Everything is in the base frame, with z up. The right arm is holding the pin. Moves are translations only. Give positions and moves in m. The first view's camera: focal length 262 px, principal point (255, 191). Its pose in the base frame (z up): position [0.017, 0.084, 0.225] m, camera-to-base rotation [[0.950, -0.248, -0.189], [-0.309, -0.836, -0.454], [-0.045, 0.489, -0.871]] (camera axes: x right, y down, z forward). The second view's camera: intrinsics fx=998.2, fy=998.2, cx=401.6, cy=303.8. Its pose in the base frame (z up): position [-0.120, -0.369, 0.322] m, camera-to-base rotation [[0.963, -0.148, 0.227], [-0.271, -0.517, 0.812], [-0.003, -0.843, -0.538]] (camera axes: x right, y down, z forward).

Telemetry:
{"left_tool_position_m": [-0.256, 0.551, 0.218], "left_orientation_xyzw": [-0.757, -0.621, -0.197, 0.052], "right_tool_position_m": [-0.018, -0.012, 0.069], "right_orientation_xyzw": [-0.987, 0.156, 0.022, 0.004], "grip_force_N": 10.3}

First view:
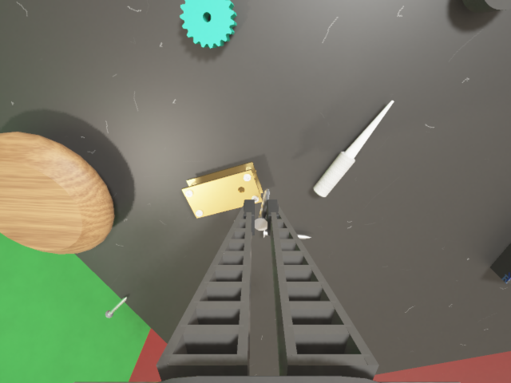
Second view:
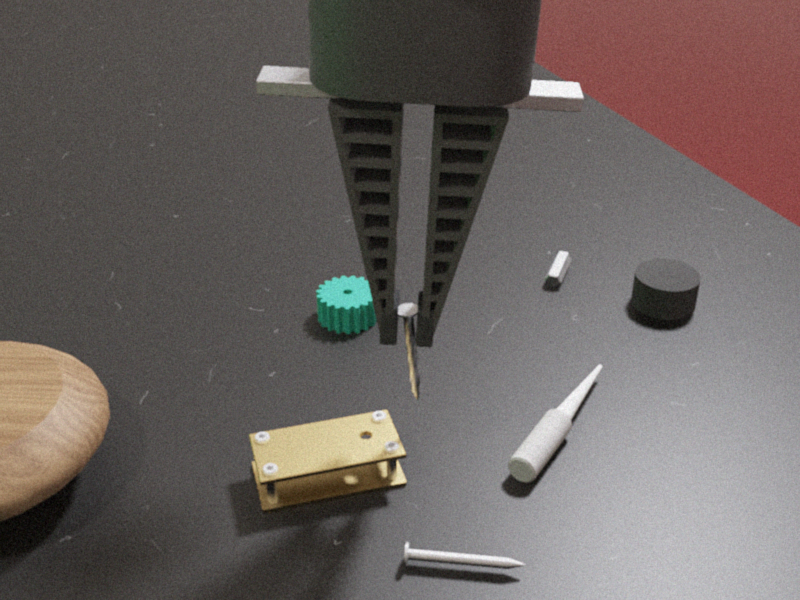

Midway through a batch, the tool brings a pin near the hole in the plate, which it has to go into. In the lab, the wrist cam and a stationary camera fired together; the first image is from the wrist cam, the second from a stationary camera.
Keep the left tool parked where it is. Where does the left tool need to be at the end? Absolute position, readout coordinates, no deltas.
[-0.256, 0.551, 0.218]
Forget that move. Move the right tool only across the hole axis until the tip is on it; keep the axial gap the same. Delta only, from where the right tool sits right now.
[-0.025, -0.002, 0.000]
